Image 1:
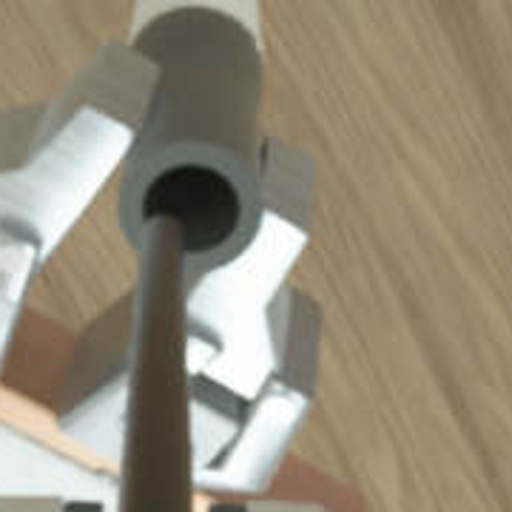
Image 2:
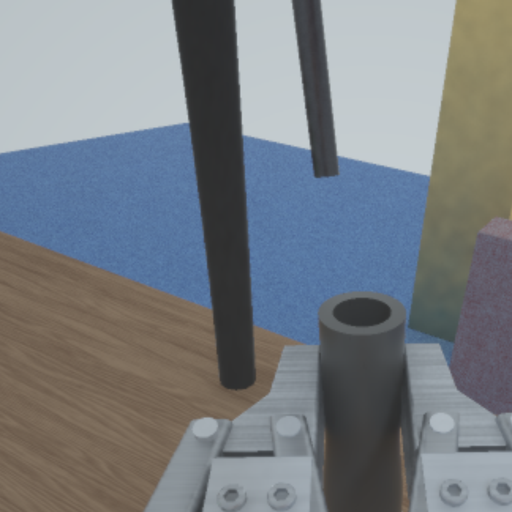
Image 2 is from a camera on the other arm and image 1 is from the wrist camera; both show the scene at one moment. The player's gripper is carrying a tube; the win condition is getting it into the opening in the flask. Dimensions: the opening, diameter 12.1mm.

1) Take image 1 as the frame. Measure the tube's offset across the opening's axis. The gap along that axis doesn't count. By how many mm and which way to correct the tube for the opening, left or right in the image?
3 mm right

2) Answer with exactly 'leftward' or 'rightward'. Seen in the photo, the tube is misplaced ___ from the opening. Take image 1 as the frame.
leftward

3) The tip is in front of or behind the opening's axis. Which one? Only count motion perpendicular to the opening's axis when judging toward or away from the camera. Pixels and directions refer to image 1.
In front

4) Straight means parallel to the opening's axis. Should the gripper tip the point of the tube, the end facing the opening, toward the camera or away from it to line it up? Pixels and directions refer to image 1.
Toward the camera

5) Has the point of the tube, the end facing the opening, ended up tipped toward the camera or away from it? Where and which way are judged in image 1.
Away from it

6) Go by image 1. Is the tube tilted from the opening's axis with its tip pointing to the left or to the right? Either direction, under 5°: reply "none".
none
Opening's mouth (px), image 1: (191, 209)
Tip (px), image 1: (162, 236)
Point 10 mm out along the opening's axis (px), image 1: (190, 240)
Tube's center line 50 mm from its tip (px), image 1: (159, 374)
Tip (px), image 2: (326, 175)
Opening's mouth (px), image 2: (362, 311)
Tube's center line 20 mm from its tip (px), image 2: (311, 47)
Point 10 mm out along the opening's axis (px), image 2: (361, 266)
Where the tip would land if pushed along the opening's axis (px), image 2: (332, 301)
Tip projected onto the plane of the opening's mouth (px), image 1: (168, 154)
